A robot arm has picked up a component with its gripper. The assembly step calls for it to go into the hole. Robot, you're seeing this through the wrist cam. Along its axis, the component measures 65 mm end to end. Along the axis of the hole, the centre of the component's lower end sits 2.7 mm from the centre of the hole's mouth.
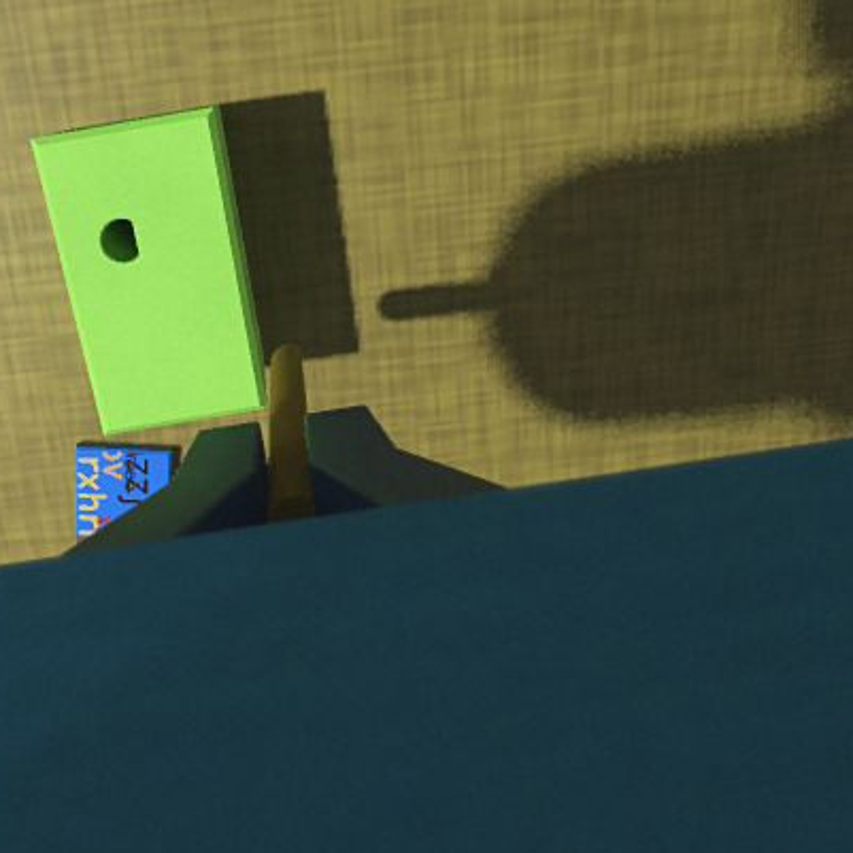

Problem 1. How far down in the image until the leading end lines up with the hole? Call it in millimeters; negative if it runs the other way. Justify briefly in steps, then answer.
Leading end at (290, 362), hole at (123, 240)
Gap along the axis ≈ 2.7 mm
Pushed straight in, it lands at (289, 358)
Its miss has a component of 119.0 px down in the image
Scale that way ≈ 5.49 px/mm
Offset = 119.0 / 5.49 = 21.7 mm
So: -21.7

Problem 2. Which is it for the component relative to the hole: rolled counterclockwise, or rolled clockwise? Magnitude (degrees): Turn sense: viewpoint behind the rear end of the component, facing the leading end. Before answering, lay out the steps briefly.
Across its leading end, its midline runs from (275, 365) to (305, 360)
Matched to the hole, that would run from (275, 365) to (305, 360)
So it's rolled about 0°
So: 0 deg

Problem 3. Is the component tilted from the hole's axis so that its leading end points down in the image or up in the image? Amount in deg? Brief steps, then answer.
Leading end at (290, 362)
50 mm back along its center line: (296, 471)
If it were straight, that would be at (309, 477)
The difference has a component of 6.5 px up in the image
At about 7.18 px/mm, that's 6.5 / 7.18 = 0.9 mm
Its rear end leans asin(0.9 / 50) = 1° that way, so its leading end points down in the image
So: down, 1 deg
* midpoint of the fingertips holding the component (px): (291, 473)
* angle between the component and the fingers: 0 deg
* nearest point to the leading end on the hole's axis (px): (121, 243)
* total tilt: 2 deg
